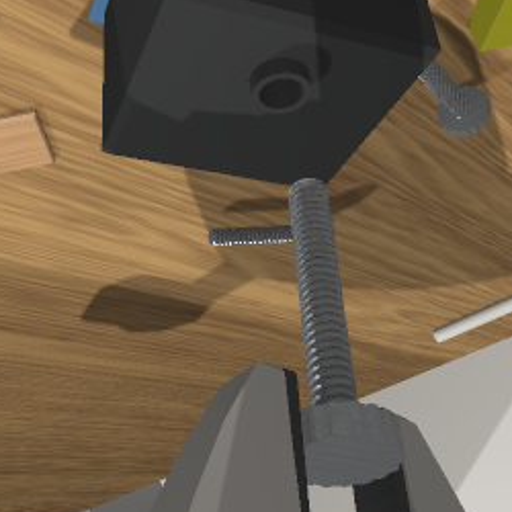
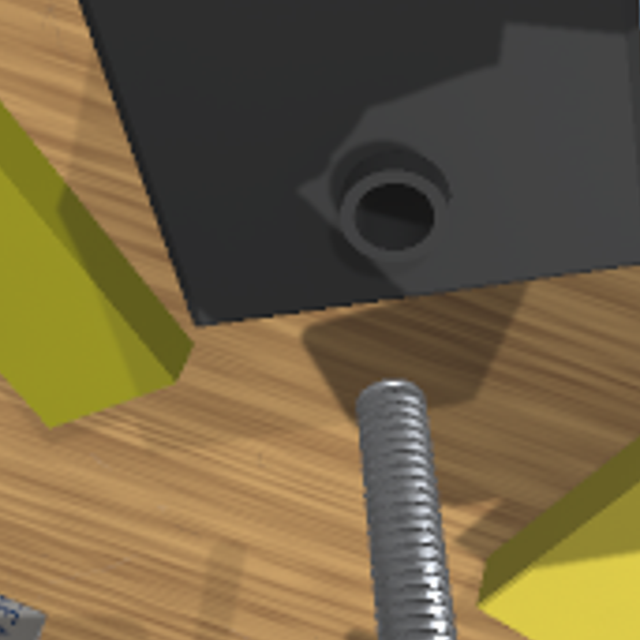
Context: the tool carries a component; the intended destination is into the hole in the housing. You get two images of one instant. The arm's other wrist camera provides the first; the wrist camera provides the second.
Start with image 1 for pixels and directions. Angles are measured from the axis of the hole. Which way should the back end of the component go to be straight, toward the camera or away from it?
Away from the camera, by 10°.
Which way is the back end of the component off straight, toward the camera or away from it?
Toward the camera, by 10°.
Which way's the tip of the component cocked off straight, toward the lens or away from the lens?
Away
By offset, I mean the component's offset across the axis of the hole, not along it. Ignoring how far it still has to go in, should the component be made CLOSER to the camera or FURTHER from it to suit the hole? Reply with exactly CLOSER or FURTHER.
FURTHER
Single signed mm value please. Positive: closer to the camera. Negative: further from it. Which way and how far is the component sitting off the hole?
3.1
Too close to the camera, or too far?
Too close.
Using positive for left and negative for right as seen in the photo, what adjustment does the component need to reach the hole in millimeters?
+1.9 mm
